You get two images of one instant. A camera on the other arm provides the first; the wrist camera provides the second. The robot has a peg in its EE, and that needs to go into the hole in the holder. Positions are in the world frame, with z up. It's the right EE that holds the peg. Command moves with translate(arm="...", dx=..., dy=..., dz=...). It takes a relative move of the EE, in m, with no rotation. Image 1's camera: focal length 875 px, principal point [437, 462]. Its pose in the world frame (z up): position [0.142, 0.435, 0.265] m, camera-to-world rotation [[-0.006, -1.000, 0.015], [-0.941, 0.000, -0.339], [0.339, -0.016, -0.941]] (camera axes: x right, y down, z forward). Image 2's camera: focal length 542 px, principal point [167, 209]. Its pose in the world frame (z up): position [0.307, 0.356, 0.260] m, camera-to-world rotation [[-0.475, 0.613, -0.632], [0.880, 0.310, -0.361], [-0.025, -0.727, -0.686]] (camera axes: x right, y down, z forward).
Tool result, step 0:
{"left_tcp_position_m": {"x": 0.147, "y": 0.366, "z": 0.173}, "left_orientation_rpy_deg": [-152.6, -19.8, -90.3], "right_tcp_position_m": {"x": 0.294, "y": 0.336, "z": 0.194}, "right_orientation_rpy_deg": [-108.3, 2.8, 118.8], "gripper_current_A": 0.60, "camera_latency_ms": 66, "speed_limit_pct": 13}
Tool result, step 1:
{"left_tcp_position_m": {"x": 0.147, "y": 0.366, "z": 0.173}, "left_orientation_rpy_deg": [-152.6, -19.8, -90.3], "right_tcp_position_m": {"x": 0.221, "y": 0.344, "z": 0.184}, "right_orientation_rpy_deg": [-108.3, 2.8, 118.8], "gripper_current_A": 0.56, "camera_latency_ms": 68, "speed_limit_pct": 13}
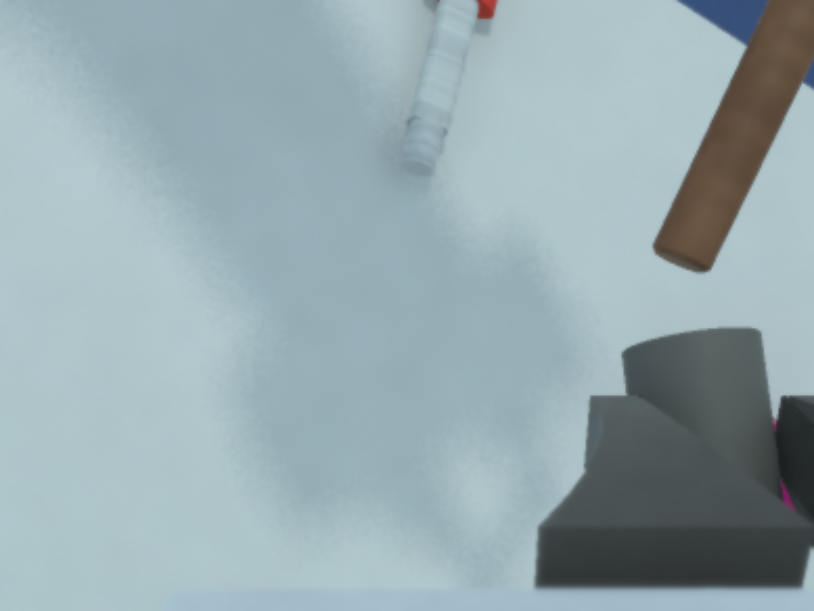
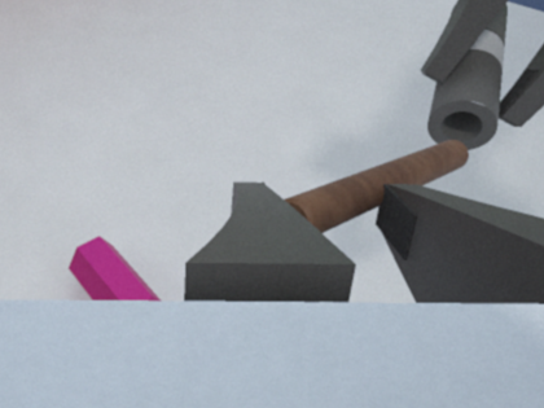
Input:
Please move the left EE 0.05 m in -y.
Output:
translate(arm="left", dx=0.000, dy=-0.050, dz=0.000)
